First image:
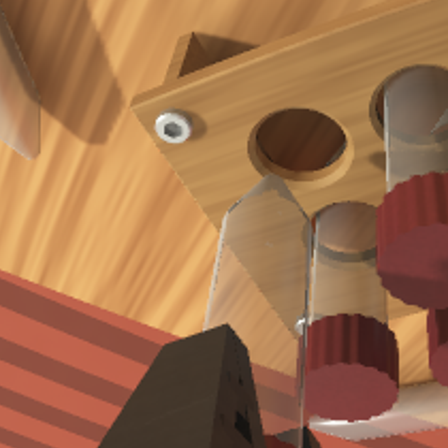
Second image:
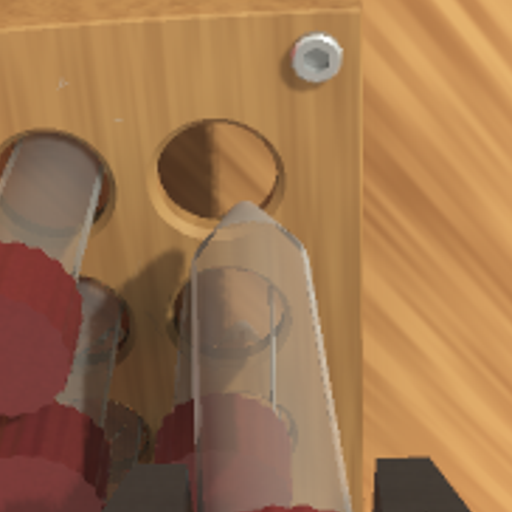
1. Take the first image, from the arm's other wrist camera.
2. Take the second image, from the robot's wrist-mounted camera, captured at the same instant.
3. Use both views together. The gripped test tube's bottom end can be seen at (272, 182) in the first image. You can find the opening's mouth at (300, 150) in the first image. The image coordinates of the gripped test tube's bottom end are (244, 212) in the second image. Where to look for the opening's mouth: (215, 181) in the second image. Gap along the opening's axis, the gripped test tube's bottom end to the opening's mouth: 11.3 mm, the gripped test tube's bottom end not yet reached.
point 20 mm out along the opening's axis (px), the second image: (208, 272)
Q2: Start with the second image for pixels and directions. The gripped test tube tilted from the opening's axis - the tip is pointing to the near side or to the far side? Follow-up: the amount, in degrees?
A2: 2 deg to the near side
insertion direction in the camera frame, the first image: [0.05, -0.71, 0.71]
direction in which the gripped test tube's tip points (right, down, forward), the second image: [-0.13, -0.60, 0.79]
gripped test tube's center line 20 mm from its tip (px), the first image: (262, 273)
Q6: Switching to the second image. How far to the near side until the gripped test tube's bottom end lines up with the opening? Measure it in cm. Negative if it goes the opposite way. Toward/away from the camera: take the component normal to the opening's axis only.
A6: -0.25
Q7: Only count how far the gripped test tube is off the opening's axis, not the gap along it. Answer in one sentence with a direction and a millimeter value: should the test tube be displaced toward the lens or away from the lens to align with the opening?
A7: It should be displaced 2.5 mm away from the lens.
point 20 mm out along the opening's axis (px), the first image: (292, 237)
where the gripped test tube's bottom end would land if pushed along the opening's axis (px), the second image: (246, 165)
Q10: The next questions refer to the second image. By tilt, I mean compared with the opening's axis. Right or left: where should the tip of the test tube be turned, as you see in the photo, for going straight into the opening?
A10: right
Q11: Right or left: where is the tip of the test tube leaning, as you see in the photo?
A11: left
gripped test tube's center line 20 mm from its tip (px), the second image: (255, 323)
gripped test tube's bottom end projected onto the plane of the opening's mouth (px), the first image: (278, 136)
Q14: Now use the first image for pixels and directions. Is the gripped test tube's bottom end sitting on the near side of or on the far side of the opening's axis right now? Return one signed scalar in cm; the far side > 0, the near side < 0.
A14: -0.23
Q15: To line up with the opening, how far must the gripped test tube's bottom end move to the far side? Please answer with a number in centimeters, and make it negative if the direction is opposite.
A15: 0.23
